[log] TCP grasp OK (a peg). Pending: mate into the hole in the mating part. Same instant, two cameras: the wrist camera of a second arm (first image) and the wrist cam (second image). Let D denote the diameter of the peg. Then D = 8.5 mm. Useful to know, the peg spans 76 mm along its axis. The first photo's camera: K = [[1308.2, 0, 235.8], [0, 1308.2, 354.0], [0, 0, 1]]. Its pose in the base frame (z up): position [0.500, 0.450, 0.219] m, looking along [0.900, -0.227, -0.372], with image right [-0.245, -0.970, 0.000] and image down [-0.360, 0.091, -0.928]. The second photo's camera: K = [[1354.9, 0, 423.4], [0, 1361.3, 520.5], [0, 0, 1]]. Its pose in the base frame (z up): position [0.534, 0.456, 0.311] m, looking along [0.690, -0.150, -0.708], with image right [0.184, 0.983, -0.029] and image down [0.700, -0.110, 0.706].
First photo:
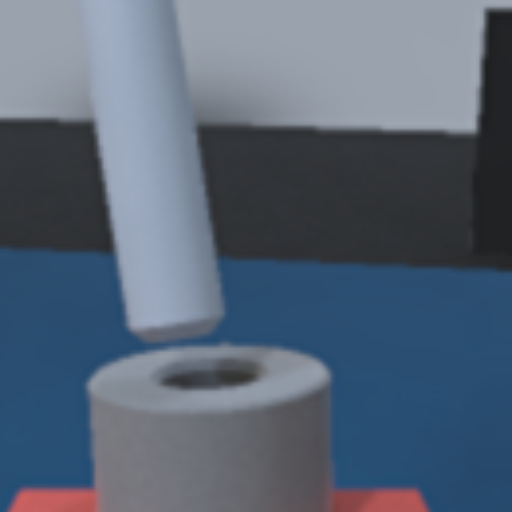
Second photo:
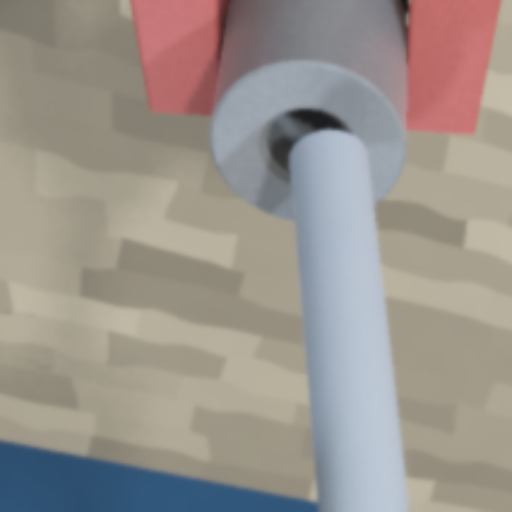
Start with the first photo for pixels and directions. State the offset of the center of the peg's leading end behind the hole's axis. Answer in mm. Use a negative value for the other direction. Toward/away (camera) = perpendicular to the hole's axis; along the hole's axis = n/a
-3.4
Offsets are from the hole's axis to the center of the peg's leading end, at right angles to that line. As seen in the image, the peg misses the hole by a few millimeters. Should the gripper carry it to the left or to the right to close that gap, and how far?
To the right, 2.5 mm
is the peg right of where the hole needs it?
no
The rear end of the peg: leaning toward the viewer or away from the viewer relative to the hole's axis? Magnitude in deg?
Away, 10°
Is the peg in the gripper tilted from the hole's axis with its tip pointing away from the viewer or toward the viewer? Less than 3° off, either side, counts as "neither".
Toward
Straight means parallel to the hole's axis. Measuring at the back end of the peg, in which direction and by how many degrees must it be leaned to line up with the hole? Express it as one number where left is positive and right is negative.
-6°
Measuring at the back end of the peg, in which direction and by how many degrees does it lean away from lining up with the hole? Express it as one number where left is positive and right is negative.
+6°
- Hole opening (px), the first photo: [209, 373]
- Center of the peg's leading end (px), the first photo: [179, 337]
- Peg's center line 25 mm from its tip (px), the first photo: [134, 56]
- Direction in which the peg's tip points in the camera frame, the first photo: [0.15, 0.99, 0.07]
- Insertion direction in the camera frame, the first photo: [0.04, 0.97, 0.24]
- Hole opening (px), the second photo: [308, 148]
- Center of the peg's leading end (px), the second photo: [327, 148]
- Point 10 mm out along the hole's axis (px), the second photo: [303, 206]
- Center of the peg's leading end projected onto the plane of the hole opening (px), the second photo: [329, 123]
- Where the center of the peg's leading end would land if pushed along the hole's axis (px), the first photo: [181, 384]
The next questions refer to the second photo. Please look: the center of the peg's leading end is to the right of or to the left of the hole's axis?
Right
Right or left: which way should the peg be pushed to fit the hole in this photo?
It should be pushed to the left.
